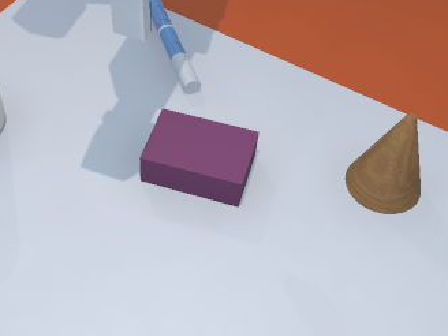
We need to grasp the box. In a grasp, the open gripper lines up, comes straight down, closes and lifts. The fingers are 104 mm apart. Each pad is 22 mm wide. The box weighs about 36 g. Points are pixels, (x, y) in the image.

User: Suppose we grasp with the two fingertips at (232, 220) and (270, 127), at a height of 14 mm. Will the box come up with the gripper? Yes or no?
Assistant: Yes
